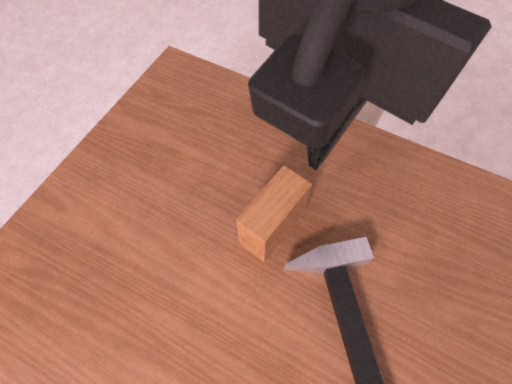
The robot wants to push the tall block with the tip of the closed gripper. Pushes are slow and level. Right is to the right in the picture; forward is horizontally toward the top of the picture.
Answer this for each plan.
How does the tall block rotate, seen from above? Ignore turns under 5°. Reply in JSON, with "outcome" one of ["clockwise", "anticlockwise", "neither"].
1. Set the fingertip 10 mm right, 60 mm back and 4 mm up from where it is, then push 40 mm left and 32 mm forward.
{"outcome": "anticlockwise"}
